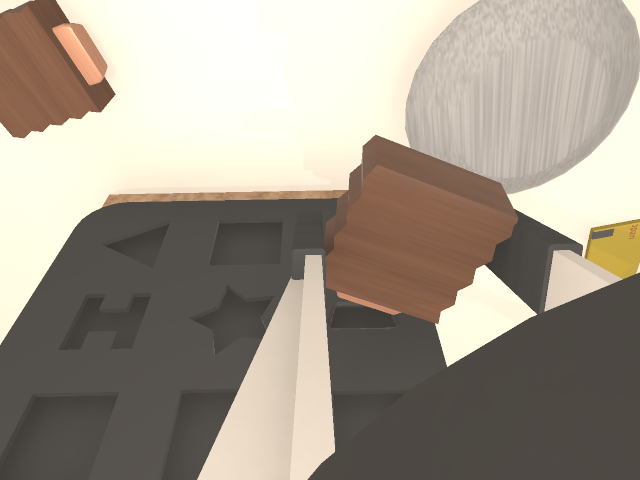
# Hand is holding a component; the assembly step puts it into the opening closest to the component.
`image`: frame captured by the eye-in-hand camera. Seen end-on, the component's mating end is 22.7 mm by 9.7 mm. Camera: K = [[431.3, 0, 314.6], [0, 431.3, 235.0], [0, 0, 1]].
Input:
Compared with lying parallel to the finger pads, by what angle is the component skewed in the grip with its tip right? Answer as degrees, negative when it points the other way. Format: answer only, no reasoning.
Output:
-20.7

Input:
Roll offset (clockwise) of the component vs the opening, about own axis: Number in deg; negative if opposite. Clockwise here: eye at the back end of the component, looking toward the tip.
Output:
6.3

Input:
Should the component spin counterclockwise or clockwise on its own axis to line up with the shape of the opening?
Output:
counterclockwise

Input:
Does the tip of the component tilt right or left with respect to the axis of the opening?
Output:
left

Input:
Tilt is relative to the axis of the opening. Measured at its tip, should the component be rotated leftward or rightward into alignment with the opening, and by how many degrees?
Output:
Rightward, 20.1°

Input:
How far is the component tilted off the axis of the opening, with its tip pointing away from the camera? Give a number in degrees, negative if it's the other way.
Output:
-4.9

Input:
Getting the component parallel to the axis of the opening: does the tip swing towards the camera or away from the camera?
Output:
away

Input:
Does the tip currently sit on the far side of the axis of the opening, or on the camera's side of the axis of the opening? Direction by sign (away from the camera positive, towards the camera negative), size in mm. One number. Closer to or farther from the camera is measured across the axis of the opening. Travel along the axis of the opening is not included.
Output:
-3

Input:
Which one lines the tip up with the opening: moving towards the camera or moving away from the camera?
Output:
away
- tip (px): [366, 296]
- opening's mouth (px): [362, 314]
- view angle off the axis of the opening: 39.1 degrees
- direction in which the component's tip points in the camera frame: [-0.34, 0.73, 0.60]
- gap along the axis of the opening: 13 mm
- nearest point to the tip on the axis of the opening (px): [365, 289]
